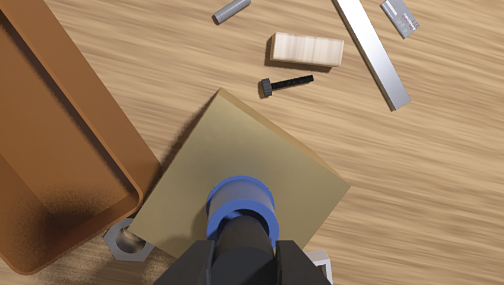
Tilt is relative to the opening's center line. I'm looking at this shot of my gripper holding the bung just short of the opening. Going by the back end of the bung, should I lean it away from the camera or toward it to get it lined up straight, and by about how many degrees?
Toward the camera, 5.7°

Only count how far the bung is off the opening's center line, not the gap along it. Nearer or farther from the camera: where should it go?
farther

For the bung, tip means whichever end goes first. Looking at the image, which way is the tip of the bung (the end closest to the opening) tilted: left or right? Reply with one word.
right
